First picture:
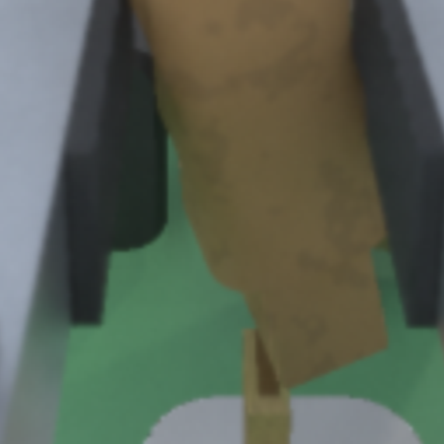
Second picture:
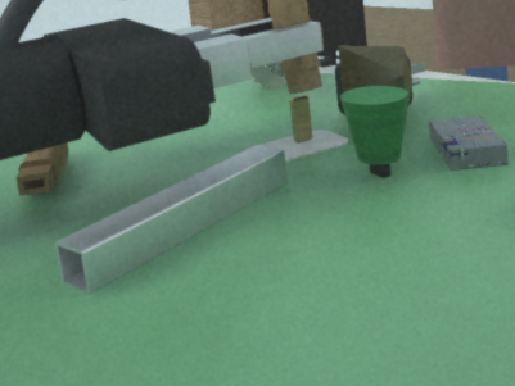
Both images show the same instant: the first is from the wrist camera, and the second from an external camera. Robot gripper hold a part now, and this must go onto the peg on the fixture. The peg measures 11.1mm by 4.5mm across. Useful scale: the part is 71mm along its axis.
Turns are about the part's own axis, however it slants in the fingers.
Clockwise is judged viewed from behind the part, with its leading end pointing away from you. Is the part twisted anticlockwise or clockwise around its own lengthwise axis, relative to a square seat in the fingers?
anticlockwise
